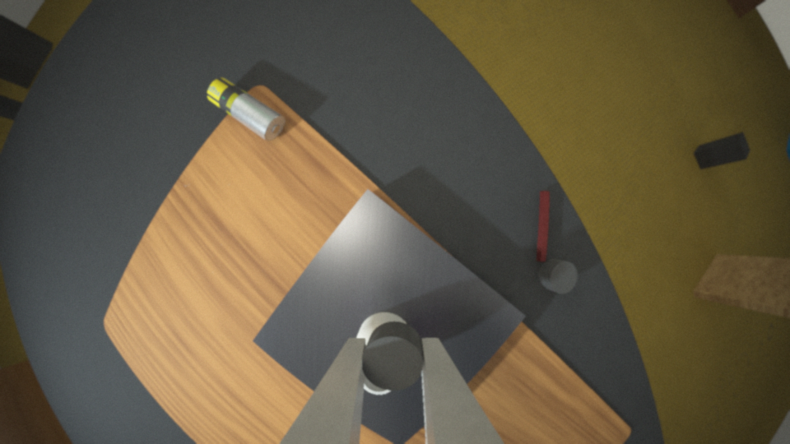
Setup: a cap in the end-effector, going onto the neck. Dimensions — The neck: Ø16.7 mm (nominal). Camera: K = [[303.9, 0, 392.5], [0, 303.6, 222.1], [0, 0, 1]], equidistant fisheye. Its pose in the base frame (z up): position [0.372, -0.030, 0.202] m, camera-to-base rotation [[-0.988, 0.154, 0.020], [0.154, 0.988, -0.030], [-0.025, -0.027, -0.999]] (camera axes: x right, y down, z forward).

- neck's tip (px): (378, 379)
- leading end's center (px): (394, 345)
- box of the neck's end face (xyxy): [359, 363, 396, 394]
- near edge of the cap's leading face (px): (397, 321)
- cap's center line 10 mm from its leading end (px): (393, 355)
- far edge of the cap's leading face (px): (392, 368)
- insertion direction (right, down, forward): [0.02, 0.03, 1.00]
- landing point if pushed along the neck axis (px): (395, 342)
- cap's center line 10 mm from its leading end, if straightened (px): (394, 355)

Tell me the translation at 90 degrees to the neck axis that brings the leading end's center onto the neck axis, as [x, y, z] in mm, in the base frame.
[10.2, 17.2, 0.0]

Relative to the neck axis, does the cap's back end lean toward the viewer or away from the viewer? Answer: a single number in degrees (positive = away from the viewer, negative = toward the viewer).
0

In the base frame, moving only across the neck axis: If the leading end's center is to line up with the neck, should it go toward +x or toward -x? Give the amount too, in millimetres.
10 mm +x

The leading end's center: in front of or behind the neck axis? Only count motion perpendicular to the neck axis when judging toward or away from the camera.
in front

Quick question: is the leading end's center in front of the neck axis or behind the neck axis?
in front

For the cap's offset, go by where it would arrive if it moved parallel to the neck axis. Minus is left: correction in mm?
-5 mm

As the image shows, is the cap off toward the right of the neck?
Yes

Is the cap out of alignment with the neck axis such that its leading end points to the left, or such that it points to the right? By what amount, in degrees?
2° right

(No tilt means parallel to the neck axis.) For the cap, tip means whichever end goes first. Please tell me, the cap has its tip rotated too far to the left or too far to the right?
Too far to the right.

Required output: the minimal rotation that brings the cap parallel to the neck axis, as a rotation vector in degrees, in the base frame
[0, -2, 0]
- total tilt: 2°
